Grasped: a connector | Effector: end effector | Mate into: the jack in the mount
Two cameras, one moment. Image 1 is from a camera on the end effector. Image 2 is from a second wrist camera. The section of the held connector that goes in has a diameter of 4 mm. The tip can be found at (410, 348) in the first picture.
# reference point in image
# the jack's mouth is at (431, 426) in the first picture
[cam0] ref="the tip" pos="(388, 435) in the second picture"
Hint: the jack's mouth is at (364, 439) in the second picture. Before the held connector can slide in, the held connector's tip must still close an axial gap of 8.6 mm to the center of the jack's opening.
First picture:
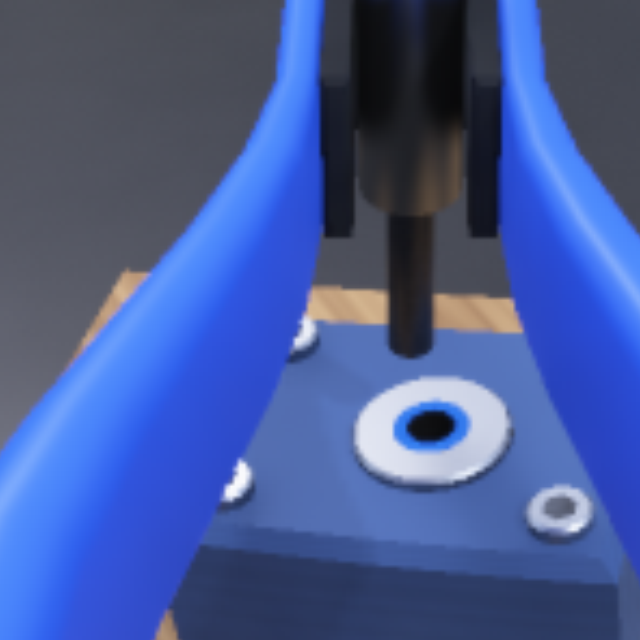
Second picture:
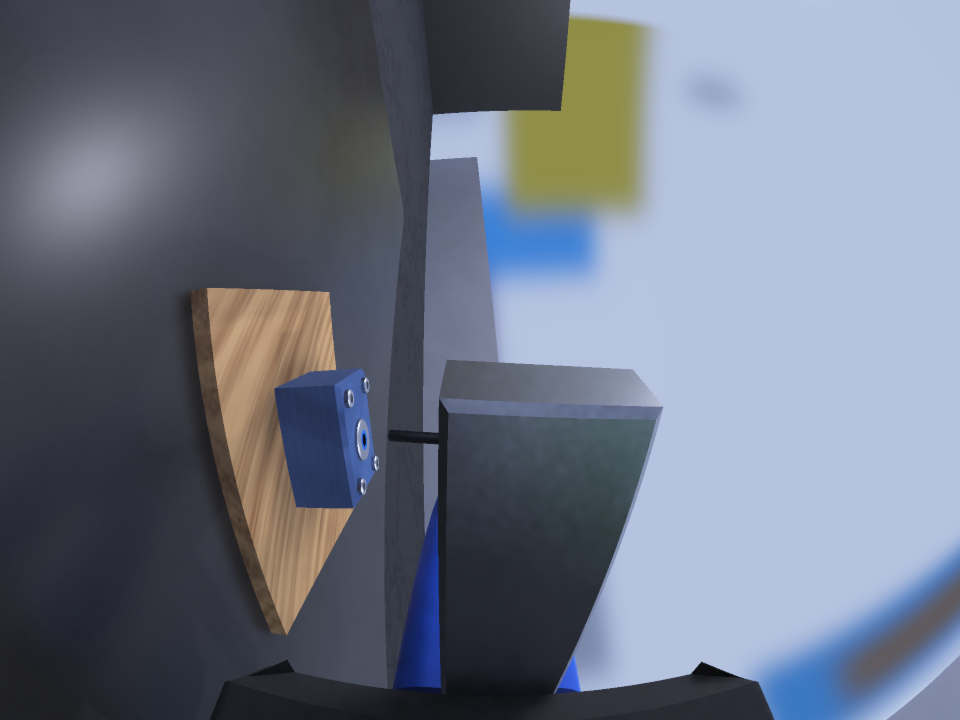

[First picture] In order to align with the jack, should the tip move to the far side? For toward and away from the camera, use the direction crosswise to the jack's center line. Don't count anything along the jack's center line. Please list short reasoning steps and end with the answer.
The first picture: tip at (410, 348), jack at (431, 426)
The second picture: tip at (388, 435), jack at (364, 439)
Let g be the gap along the axis, d the offset away from the first picture's camera, and s the offset to the right in the first picture
s ≈ -0.8 mm
In the first picture it looks 7.1 mm out along the axis: 0.74 g + 0.67 d = 7.1
In the second picture it looks 8.4 mm out along the axis: 0.96 g + 0.22 d + 0.16 s = 8.4
Solving: g = 8.6 mm, d = 1.1 mm
Final answer: no
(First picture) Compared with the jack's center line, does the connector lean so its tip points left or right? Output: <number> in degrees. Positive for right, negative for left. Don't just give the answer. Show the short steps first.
Tip at (410, 348)
30 mm back along its center line: (410, 61)
If it were straight, that would be at (368, 56)
The difference has a component of 41.4 px right
At about 12.82 px/mm, that's 41.4 / 12.82 = 3.2 mm
Its tail end leans asin(3.2 / 30) = 6° that way, so its tip points left
Final answer: -6
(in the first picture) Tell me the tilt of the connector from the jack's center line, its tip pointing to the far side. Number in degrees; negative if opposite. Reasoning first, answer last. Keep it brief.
If it were straight, the connector would be seen about 50° from end-on
It's seen about 48° from end-on
Its tail end leans 50 - 48 = 2° to the near side, so its tip points to the far side
Final answer: 2
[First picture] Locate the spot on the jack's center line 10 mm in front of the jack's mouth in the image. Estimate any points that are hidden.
(419, 342)
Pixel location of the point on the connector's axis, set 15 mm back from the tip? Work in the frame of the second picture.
(432, 438)
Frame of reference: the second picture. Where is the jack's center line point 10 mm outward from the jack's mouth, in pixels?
(392, 438)
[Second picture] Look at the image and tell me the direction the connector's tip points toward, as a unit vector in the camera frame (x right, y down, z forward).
[-1.00, -0.05, -0.02]
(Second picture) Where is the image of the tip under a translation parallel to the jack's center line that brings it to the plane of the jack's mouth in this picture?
(364, 436)
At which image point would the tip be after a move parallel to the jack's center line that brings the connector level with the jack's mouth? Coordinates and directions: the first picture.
(421, 420)
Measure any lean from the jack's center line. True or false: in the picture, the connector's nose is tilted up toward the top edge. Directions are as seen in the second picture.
True
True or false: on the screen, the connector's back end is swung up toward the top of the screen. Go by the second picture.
False
